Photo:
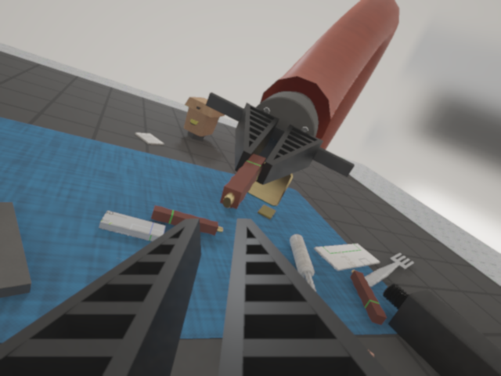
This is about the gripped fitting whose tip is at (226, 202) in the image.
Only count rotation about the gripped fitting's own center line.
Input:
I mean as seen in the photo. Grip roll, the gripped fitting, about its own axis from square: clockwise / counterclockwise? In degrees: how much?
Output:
Counterclockwise, 8°
